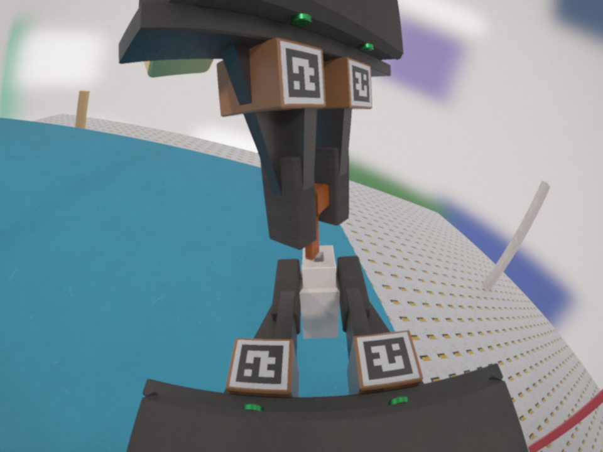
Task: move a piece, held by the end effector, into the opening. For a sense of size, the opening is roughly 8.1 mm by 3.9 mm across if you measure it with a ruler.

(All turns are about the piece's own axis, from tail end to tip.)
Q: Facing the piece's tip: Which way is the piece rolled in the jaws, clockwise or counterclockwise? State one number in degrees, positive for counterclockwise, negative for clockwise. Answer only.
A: -14.2

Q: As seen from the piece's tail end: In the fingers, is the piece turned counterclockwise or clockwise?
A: Counterclockwise
